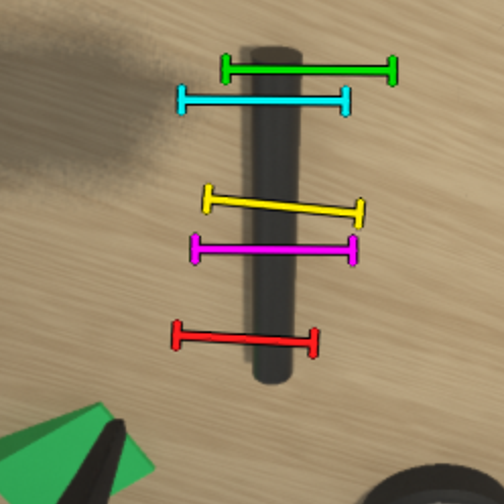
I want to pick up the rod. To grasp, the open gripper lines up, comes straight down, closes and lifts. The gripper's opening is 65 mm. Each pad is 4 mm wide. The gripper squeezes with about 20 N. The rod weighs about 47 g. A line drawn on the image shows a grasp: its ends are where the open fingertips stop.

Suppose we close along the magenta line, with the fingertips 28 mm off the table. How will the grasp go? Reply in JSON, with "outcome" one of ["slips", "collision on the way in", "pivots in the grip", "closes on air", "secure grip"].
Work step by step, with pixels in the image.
Open fingertips: [195, 249] and [352, 250]
Way in: clear.
Between the pads: nothing. They close 8 mm short of it.
Answer: {"outcome": "closes on air"}
